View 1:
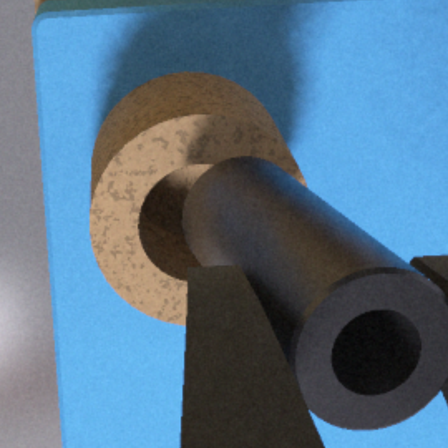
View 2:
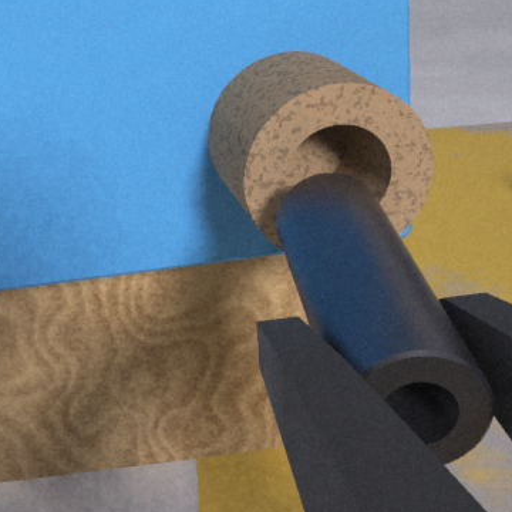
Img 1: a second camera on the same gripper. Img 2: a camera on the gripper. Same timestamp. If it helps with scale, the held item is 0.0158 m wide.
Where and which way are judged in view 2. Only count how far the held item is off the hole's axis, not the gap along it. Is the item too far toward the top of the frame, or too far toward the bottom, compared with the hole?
Too far toward the bottom
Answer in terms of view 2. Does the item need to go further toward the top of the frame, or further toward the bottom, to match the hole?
Further toward the top
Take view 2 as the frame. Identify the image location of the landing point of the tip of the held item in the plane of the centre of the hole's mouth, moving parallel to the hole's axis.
(310, 201)
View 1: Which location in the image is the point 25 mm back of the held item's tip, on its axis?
(295, 271)
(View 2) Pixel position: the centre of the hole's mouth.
(338, 175)
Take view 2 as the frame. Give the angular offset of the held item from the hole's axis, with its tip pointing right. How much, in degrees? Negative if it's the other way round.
7
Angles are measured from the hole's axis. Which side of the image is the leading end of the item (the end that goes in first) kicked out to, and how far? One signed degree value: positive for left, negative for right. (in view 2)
-7°
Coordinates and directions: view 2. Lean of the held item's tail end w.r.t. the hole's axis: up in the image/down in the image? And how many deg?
5 degrees down
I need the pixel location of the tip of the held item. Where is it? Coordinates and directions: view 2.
(327, 219)
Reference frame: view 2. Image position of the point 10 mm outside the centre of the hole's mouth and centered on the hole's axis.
(360, 194)
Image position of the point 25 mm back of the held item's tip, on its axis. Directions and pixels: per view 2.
(364, 298)
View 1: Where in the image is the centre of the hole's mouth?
(200, 224)
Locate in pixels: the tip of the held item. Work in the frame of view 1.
(241, 216)
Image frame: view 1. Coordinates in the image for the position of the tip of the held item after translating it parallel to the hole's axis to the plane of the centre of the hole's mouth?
(234, 196)
